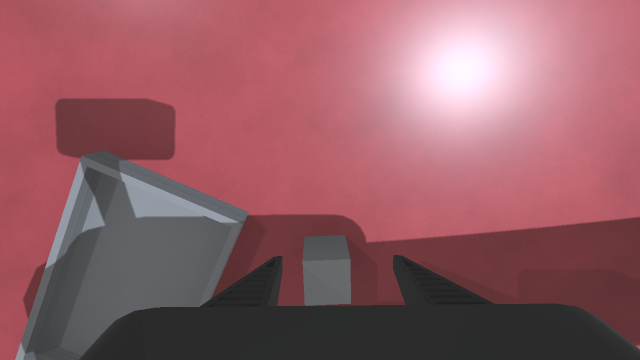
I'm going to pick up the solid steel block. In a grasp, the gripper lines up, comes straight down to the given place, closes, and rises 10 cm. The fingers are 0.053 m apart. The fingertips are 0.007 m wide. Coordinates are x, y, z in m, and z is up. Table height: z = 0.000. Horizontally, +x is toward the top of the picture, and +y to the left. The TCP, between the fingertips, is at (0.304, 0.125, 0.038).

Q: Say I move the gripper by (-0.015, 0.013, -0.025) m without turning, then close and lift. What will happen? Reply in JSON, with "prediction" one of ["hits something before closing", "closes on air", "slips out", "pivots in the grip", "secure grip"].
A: {"prediction": "secure grip"}

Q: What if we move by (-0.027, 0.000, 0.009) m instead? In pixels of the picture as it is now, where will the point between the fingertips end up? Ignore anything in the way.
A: (338, 324)

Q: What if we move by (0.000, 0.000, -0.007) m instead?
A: (337, 256)
